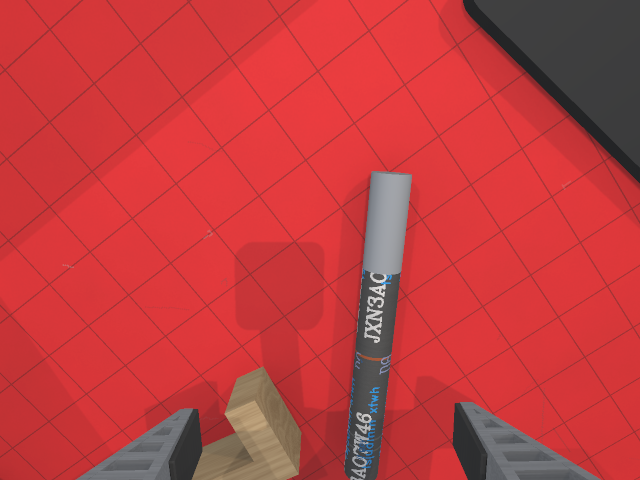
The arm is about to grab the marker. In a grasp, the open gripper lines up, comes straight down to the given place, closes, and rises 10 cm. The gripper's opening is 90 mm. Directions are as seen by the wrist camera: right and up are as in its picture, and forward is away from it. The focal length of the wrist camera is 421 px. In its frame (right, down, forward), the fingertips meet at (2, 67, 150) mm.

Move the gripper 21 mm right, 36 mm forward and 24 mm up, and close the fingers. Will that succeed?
Yes
